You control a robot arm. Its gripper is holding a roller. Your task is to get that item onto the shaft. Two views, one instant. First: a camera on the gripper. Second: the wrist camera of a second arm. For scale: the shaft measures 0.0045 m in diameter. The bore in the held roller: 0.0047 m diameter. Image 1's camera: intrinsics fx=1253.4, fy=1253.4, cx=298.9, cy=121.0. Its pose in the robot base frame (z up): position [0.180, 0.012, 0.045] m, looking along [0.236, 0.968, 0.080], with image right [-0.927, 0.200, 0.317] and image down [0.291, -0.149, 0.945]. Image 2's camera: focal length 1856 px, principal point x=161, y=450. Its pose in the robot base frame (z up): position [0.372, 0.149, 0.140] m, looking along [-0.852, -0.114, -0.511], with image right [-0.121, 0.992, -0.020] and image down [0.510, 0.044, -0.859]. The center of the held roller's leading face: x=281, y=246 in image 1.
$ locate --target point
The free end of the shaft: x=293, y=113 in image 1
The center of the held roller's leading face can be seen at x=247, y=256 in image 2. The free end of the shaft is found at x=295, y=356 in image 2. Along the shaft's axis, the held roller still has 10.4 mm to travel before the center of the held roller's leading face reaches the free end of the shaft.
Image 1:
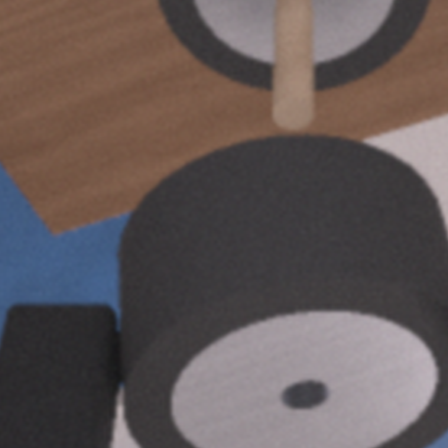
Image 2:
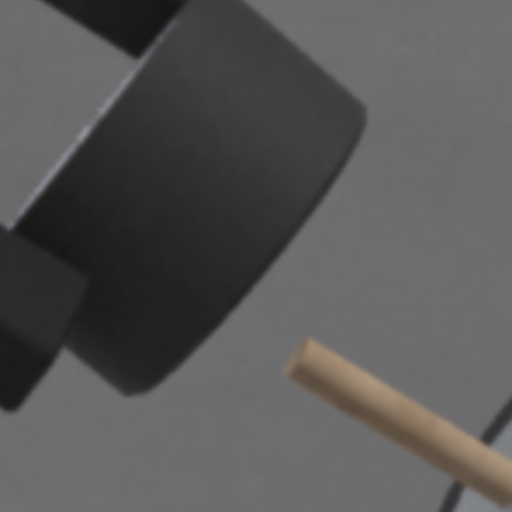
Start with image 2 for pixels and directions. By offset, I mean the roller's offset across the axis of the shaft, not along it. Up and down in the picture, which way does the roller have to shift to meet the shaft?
Down

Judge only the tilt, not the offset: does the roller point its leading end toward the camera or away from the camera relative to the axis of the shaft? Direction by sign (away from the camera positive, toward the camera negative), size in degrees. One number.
-2

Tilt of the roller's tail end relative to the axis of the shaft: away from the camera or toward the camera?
Away

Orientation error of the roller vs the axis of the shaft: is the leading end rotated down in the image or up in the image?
Down

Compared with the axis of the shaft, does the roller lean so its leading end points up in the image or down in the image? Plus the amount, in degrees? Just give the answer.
8° down

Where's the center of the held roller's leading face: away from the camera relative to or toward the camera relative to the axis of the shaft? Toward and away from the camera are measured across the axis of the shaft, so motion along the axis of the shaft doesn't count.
Toward
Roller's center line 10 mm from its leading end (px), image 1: x=293, y=322
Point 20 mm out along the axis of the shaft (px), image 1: x=292, y=245
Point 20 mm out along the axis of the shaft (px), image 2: x=120, y=250
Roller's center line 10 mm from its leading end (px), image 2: x=164, y=185
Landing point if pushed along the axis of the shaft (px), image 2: x=342, y=314
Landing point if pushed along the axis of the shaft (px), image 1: x=282, y=180
